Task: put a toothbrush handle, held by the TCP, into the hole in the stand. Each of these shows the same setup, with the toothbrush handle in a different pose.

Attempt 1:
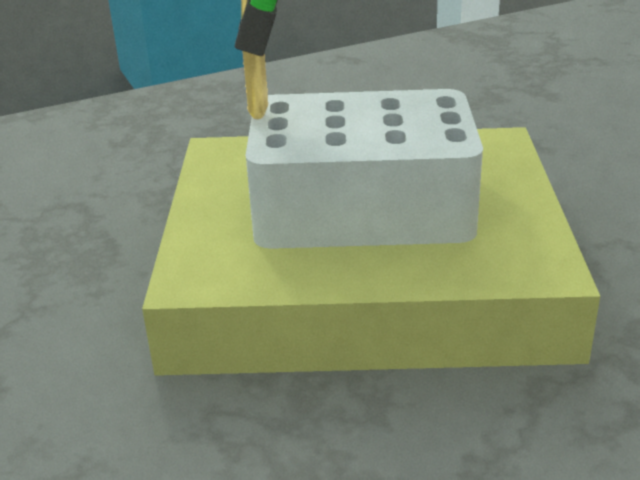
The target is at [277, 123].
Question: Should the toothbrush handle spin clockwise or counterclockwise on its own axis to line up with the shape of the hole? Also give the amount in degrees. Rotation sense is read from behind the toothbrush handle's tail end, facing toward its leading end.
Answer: counterclockwise, 14°

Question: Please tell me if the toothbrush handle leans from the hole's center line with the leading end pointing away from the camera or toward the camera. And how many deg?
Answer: 0°

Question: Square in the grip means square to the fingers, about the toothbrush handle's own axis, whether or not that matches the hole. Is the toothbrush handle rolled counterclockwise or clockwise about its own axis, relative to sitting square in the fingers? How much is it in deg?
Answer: clockwise, 14°

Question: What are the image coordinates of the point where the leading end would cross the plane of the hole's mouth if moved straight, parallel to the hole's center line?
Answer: [259, 117]

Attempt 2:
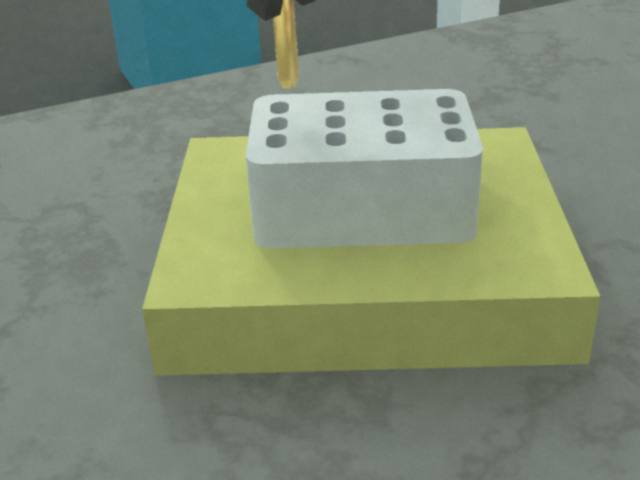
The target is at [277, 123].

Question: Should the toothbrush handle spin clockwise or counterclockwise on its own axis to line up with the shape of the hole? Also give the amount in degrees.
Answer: counterclockwise, 15°

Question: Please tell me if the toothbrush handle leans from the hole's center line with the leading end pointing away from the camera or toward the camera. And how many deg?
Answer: toward, 10°

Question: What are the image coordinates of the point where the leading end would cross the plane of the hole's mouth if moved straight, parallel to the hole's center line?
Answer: [291, 119]
